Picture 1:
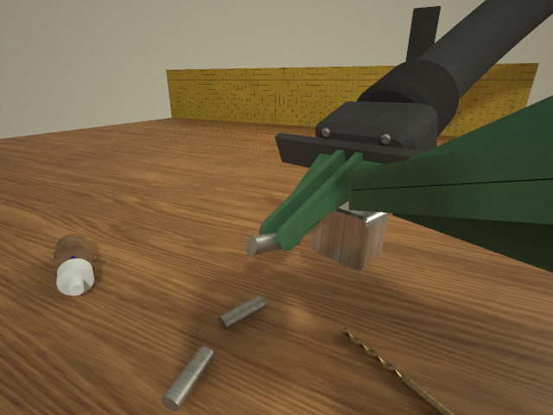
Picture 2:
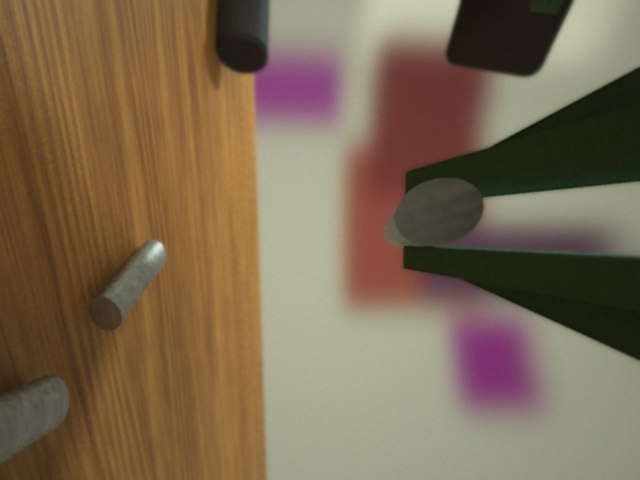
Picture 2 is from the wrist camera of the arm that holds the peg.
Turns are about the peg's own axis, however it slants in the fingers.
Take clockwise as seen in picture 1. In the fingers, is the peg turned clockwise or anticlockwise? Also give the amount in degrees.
19 degrees clockwise
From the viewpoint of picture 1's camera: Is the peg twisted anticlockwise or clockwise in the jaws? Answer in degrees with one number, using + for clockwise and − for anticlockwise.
+19
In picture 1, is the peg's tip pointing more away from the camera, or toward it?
toward
